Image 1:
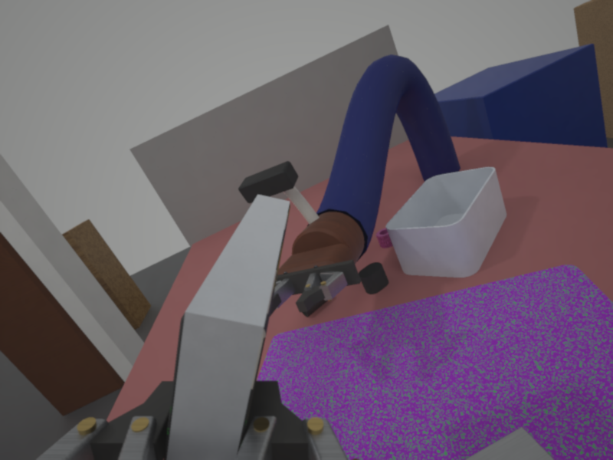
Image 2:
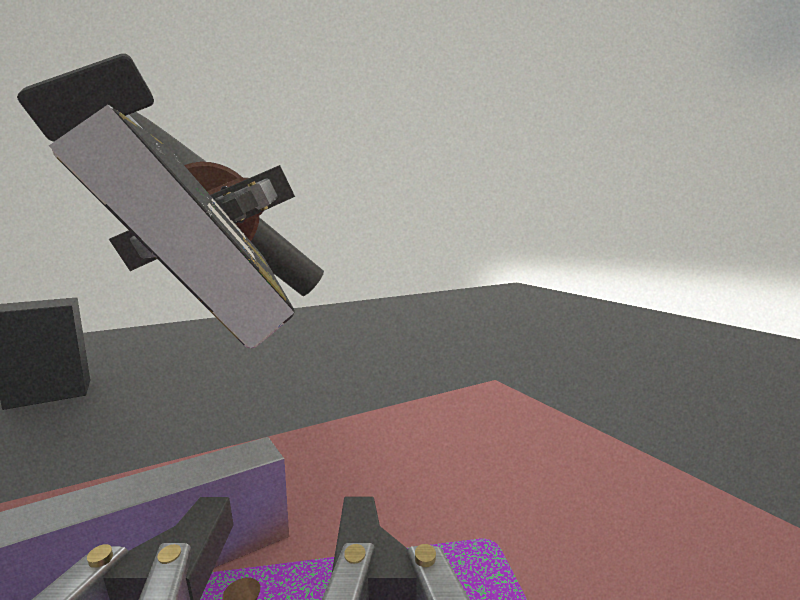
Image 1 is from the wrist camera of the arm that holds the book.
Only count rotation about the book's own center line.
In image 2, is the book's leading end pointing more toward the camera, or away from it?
Toward
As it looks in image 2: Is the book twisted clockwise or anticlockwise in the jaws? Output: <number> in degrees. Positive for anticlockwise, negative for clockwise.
+13
